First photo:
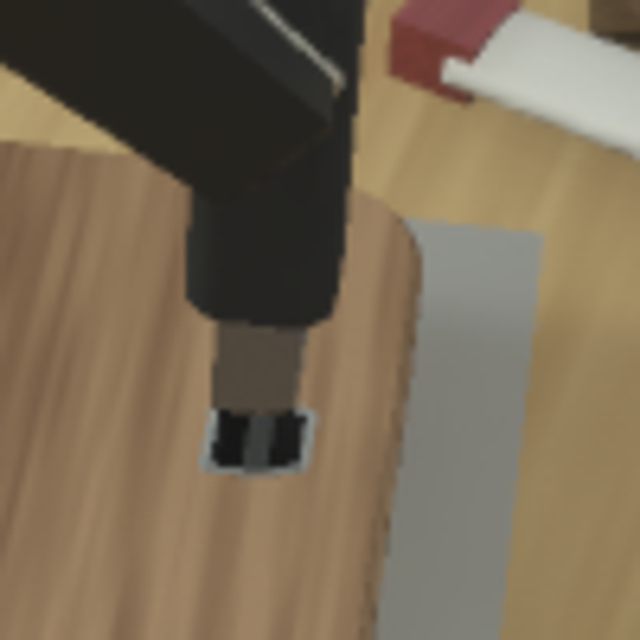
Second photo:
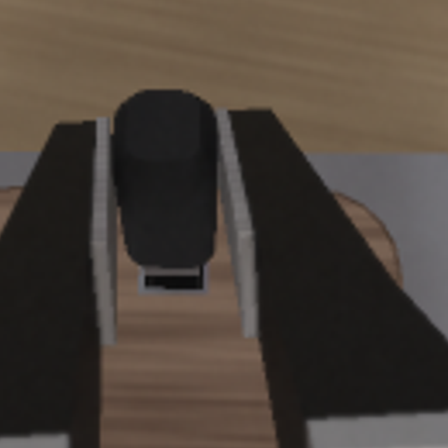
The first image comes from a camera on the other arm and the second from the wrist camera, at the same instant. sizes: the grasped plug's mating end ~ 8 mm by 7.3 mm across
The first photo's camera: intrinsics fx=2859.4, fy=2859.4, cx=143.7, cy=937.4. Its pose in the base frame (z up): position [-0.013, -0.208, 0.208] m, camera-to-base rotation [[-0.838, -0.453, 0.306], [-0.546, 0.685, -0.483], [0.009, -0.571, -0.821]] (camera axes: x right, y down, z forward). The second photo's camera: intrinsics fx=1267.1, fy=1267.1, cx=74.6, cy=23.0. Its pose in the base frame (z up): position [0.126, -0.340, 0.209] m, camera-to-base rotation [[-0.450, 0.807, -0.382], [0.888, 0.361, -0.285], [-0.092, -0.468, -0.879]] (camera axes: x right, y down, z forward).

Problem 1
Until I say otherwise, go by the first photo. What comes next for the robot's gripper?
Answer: It's lined up and straight, so push it straight in.
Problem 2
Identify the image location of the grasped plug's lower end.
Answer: (258, 383)
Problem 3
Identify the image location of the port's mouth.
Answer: (258, 435)
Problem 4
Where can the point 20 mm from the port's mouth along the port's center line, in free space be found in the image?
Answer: (268, 263)
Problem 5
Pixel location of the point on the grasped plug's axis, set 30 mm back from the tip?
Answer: (275, 104)
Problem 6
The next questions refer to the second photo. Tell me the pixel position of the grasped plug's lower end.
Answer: (172, 251)
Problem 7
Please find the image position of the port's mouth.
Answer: (173, 262)
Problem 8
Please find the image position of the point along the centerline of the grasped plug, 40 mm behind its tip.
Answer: (164, 145)
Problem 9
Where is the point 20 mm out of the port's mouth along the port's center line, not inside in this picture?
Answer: (170, 218)
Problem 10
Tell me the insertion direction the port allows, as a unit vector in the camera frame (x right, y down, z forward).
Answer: [0.09, 0.47, 0.88]
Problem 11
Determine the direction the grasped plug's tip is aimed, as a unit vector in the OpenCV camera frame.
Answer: [0.09, 0.47, 0.88]
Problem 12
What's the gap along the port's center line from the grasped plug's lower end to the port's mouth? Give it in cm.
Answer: 0.6 cm
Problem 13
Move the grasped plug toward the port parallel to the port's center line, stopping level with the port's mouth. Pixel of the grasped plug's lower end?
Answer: (173, 264)
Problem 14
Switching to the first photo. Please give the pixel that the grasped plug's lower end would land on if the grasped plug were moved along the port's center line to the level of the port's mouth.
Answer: (255, 435)
